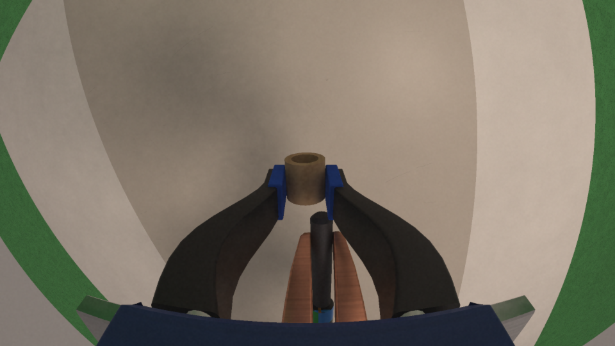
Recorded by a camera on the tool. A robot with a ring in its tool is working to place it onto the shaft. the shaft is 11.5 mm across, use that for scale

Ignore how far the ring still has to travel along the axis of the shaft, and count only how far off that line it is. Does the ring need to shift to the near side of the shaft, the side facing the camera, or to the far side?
near

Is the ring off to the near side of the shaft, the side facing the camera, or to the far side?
far

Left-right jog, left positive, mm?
-7 mm

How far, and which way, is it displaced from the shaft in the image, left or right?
7 mm left

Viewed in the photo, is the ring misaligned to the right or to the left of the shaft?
Left
